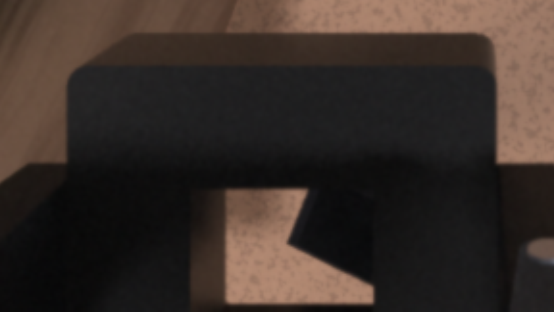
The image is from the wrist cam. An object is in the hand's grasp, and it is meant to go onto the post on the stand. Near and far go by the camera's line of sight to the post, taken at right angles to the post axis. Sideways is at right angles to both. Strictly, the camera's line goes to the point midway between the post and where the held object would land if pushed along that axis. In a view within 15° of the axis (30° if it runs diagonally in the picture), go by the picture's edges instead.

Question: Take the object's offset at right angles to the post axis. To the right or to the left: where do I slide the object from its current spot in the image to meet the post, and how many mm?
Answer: To the right, 5.8 mm
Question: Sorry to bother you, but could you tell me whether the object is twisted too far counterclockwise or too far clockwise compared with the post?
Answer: Counterclockwise
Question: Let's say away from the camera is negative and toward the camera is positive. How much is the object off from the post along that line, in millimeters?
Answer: +3.2 mm
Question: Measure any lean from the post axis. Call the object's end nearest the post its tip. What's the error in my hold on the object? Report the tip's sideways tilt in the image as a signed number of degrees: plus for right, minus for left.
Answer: -6°
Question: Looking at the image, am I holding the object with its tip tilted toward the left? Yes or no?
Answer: Yes
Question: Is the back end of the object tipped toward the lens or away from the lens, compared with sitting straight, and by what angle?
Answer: Toward the lens, 9°
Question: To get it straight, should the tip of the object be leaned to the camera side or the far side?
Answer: Lean it 9° to the camera side.
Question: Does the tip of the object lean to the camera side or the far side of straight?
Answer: It leans to the far side, by 9°.
